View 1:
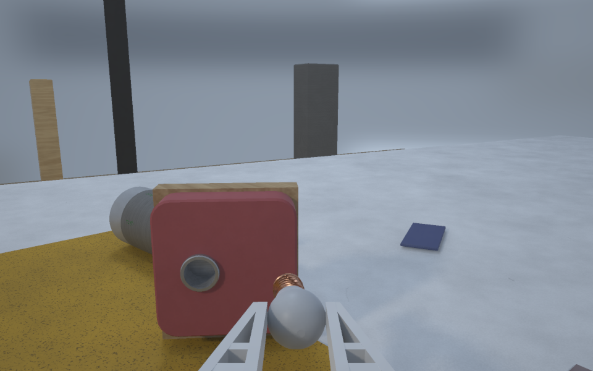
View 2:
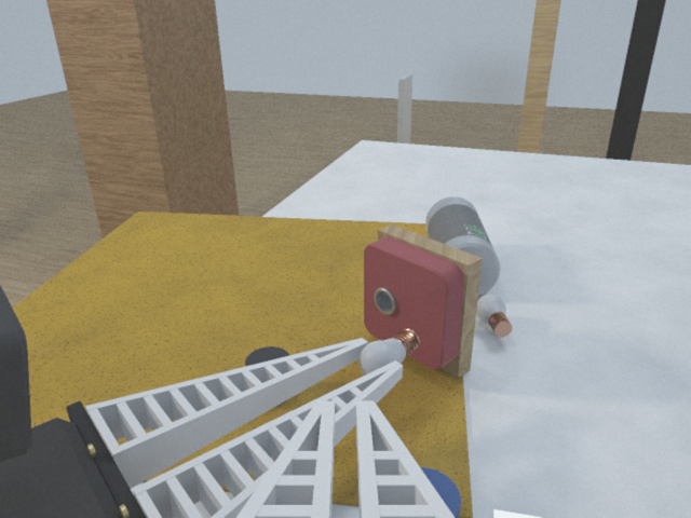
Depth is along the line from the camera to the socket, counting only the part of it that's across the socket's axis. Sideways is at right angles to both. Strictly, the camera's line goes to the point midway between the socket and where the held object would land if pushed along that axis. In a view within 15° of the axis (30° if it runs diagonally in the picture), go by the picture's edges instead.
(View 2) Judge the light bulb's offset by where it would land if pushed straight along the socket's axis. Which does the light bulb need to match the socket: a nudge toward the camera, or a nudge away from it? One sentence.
It needs a nudge away from the camera.
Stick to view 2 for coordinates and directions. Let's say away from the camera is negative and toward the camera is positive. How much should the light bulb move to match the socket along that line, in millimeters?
-27.4 mm
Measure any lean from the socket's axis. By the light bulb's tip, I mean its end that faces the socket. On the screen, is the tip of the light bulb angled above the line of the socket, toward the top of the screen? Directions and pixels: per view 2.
Yes
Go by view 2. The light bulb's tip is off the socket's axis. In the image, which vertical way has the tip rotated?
Up
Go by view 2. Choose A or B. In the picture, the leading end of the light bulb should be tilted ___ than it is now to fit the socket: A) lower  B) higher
A
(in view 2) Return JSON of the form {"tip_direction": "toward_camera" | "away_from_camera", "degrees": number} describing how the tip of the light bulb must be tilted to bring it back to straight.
{"tip_direction": "toward_camera", "degrees": 3}
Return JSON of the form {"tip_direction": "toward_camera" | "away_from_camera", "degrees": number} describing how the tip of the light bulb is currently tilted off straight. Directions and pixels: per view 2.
{"tip_direction": "away_from_camera", "degrees": 3}
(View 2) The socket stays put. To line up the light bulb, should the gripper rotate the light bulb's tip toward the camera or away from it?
Rotate the tip 3° toward the camera.
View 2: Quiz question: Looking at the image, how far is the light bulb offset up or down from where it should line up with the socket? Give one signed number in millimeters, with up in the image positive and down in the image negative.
-24.2 mm
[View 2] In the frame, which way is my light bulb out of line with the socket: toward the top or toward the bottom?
bottom
